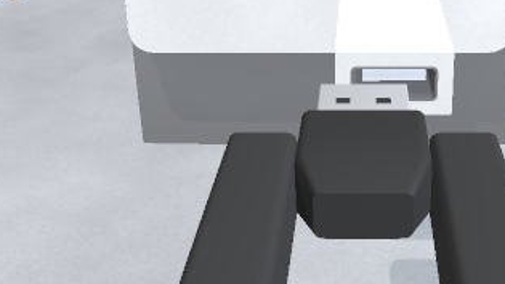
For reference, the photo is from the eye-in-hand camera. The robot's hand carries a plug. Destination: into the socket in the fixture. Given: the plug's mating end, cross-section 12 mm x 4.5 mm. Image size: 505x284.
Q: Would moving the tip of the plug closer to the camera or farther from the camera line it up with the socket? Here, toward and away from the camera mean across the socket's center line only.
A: farther
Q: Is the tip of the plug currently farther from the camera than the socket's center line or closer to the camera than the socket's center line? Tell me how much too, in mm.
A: 2.3 mm closer
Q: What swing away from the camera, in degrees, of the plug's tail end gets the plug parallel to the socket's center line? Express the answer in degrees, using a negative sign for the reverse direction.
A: 0
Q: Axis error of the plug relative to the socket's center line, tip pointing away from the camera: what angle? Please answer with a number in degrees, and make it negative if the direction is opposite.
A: 0
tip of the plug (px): [363, 98]
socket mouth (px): [394, 84]
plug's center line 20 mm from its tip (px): [363, 169]
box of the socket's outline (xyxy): [353, 69, 435, 98]
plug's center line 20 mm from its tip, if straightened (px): [363, 168]
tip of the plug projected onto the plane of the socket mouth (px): [363, 71]
